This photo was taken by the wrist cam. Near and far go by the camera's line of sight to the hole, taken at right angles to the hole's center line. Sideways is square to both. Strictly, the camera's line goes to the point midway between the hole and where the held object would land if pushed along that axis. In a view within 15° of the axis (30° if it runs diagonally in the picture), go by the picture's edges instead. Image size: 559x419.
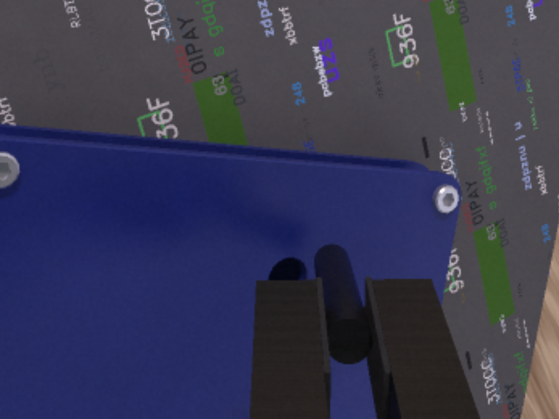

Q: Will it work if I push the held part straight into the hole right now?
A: Not yet. Swing the held part's back end 13 deg toward the top of the picture and 21 deg to the far side, pivoting on its tip. Move the held part 8 mm toward the bottom of the picture. Then push it straight in.
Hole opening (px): (288, 279)
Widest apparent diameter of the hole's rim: 44 px
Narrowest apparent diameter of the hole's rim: 36 px
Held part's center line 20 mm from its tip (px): (339, 296)
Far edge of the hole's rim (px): (303, 289)
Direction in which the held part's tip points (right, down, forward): [-0.01, -0.10, 1.00]
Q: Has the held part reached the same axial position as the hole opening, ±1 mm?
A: No
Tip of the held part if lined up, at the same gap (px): (306, 293)
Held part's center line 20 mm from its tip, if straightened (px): (384, 298)
